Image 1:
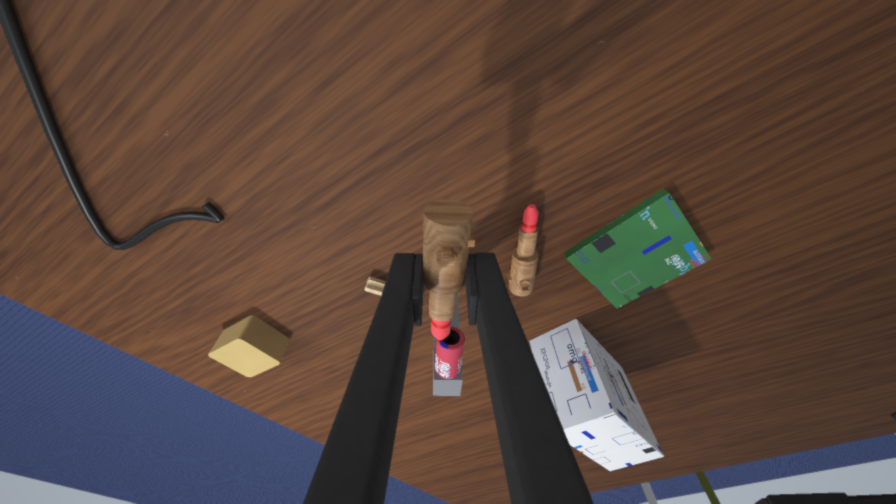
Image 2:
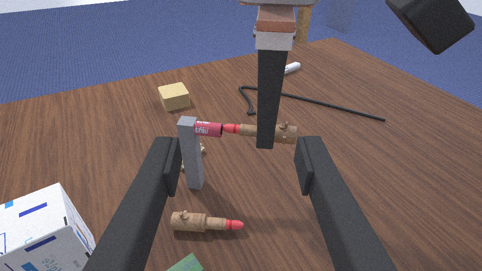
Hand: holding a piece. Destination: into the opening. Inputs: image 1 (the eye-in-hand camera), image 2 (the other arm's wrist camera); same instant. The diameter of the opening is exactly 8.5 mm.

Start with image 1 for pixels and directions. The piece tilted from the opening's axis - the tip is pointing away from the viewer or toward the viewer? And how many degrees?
0°

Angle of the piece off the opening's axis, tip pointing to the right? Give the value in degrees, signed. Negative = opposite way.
0
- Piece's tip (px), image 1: (440, 336)
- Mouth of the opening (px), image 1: (450, 337)
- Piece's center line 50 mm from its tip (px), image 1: (445, 249)
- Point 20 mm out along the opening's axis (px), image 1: (453, 307)
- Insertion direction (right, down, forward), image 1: [-0.05, 0.78, 0.62]
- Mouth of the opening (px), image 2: (221, 130)
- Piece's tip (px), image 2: (222, 127)
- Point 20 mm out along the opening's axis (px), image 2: (243, 133)
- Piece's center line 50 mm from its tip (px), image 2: (277, 133)
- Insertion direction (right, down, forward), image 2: [-0.99, -0.11, 0.11]
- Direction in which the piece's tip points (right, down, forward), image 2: [-0.99, -0.11, 0.11]
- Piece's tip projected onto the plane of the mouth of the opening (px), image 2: (222, 127)
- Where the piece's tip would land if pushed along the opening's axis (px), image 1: (440, 336)

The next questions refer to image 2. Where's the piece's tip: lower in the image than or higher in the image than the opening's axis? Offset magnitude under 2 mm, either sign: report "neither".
Higher

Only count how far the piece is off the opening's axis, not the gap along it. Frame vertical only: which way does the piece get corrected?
Toward the bottom
